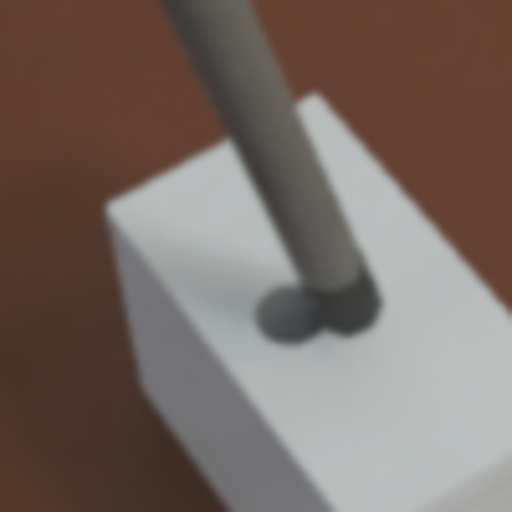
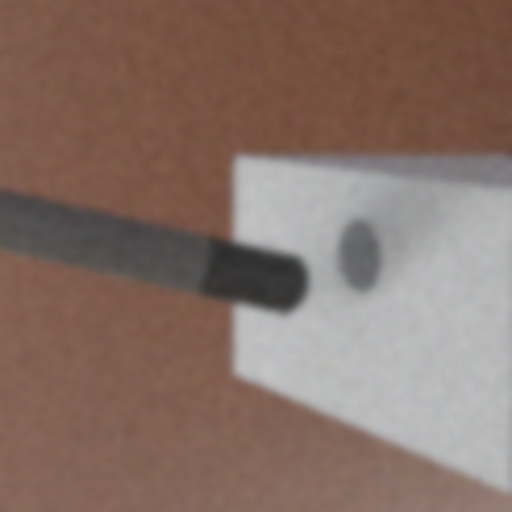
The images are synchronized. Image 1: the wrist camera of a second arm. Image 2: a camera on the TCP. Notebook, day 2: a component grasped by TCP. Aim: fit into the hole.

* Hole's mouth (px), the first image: (292, 314)
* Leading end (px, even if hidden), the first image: (351, 310)
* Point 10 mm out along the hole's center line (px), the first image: (283, 254)
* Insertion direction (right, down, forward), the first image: [0.09, 0.75, 0.65]
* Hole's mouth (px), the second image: (359, 255)
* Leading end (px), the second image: (299, 286)
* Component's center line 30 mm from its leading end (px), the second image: (32, 226)
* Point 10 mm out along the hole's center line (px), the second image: (266, 256)
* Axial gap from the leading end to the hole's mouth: 3.4 mm
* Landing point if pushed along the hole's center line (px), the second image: (330, 286)
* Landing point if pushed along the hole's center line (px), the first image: (354, 330)
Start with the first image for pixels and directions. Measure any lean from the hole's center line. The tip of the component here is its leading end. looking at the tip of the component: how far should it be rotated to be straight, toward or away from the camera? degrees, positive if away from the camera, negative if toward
-10.0°
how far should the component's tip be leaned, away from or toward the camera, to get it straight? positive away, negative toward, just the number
-10.0°
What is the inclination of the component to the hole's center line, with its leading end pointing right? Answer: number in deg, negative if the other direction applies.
+9.2
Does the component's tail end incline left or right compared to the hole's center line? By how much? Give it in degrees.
Left, 9.2°
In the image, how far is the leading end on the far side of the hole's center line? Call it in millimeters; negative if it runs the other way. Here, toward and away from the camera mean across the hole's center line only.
-3.1
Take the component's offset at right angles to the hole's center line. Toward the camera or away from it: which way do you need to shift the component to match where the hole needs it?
Away
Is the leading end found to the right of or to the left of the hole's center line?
Right
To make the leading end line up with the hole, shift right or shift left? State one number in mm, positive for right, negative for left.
-6.3
